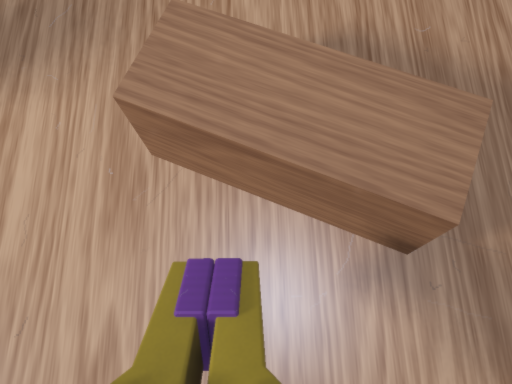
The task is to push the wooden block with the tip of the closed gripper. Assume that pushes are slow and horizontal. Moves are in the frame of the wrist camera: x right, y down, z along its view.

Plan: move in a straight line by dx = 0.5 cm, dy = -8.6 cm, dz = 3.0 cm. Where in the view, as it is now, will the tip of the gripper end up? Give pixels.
(238, 28)

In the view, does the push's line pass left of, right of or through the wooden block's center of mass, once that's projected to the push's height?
Left of it

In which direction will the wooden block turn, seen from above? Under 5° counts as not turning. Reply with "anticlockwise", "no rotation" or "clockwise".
clockwise

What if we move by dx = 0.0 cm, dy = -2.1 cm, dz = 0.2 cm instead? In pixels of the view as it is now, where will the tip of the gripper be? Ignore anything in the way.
(218, 213)

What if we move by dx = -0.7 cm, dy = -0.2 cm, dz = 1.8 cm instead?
(200, 268)

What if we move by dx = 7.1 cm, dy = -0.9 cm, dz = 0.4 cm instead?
(458, 254)

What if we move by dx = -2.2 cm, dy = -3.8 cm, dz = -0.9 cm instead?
(130, 150)

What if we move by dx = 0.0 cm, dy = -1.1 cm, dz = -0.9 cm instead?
(214, 254)

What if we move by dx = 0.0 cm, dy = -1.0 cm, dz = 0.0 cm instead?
(217, 251)
